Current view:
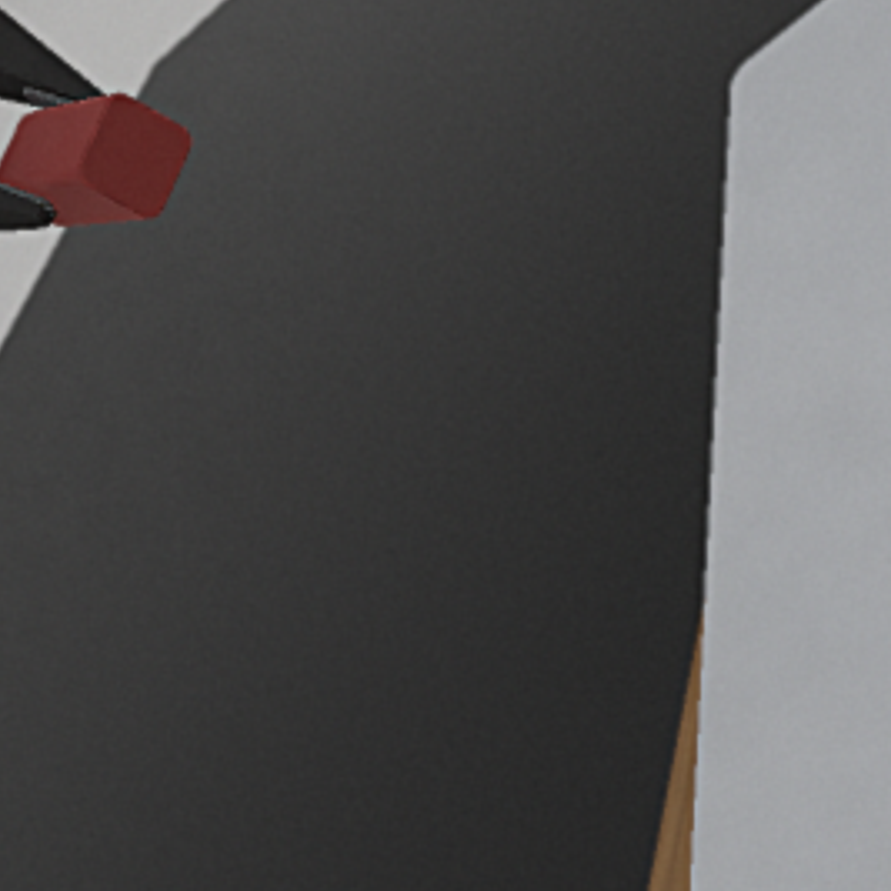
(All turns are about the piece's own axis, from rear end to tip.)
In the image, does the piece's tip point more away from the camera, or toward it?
toward
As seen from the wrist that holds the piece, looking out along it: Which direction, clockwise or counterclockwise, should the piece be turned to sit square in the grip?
counterclockwise
